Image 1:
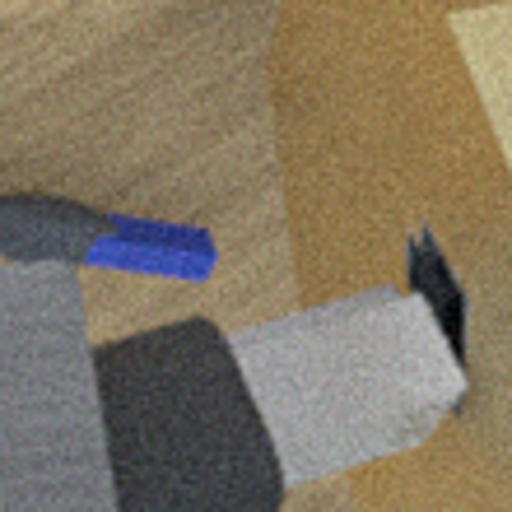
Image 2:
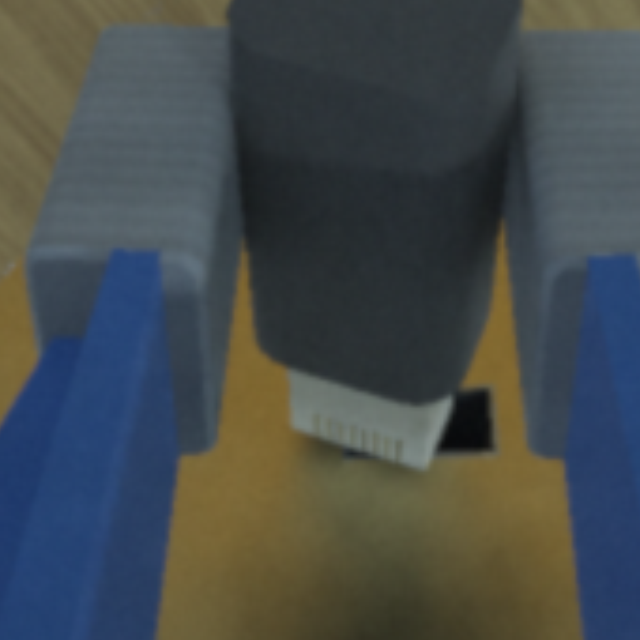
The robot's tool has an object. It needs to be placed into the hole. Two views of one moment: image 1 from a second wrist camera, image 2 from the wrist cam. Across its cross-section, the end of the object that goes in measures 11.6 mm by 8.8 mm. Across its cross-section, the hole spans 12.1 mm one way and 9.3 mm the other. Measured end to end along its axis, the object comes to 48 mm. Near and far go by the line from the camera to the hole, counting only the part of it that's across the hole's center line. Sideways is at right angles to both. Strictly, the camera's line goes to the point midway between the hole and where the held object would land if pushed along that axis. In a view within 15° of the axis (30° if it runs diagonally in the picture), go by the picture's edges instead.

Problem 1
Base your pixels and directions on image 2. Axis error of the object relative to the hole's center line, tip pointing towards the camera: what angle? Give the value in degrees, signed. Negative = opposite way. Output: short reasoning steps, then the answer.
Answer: If it were straight, the object would be seen about 40° from end-on
It's seen about 30° from end-on
Its tail end leans 40 - 30 = 10° towards the camera, so its tip points away from the camera
Answer: -10

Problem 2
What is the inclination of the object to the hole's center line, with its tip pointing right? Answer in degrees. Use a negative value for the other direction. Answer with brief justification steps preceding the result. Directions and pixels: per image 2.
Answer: Tip at (372, 419)
30 mm back along its center line: (374, 196)
If it were straight, that would be at (358, 146)
The difference has a component of 15.1 px right
At about 14.51 px/mm, that's 15.1 / 14.51 = 1.0 mm
Its tail end leans asin(1.0 / 30) = 2° that way, so its tip points left
Answer: -2

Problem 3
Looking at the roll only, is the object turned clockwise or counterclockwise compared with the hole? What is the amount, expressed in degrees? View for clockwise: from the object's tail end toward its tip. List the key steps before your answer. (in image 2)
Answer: Across its tip, its midline runs from (307, 398) to (438, 439)
Matched to the hole, that would run from (302, 418) to (441, 418)
So it's rolled about 20° clockwise
Answer: 20° clockwise

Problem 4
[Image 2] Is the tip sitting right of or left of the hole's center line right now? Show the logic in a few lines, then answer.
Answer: Tip at (372, 419), hole at (420, 422)
Gap along the axis ≈ 1.4 mm
Pushed straight in, it lands at (372, 429)
Its miss has a component of 47.7 px left
Scale that way ≈ 11.93 px/mm
Offset = 47.7 / 11.93 = 4.0 mm
Answer: left
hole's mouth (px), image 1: (441, 319)
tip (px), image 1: (423, 368)
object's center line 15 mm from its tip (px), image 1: (230, 431)
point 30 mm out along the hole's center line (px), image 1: (22, 399)
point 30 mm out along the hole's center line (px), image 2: (415, 153)
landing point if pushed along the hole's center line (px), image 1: (442, 365)

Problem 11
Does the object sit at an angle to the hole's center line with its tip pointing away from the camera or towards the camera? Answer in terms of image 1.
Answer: away

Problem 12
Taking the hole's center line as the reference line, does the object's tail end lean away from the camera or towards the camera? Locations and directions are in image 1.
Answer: towards
